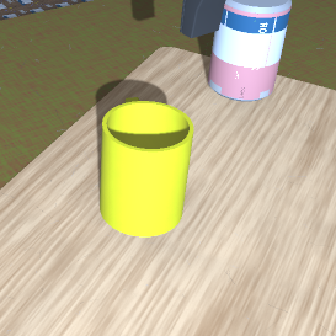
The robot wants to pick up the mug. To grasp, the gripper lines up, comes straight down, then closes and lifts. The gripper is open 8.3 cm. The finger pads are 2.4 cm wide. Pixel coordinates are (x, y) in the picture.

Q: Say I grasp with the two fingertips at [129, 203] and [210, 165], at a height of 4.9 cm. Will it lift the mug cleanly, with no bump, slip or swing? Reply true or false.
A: false
